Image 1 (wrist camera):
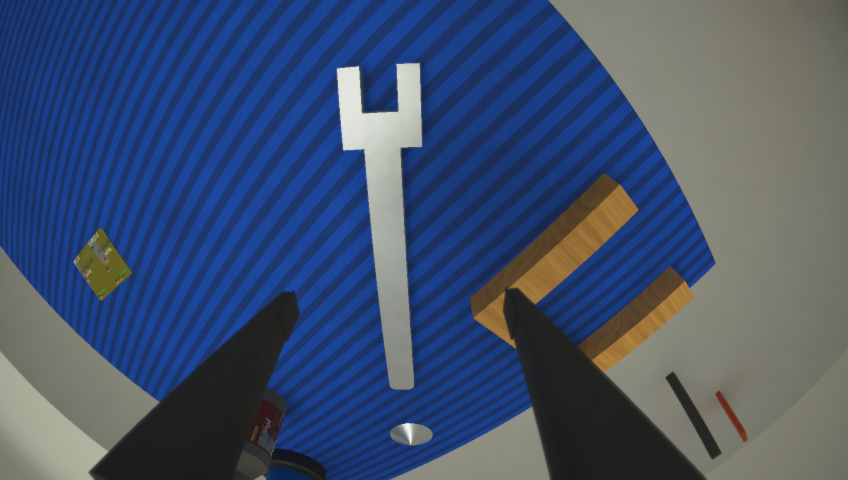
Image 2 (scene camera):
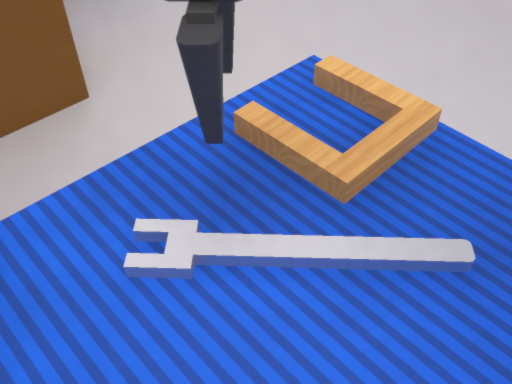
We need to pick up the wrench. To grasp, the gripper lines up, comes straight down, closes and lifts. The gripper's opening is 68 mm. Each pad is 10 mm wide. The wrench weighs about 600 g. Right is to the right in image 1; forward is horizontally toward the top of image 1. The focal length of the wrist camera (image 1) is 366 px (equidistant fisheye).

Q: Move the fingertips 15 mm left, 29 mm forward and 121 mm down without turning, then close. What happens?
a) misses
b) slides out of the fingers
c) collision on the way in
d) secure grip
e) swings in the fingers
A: e
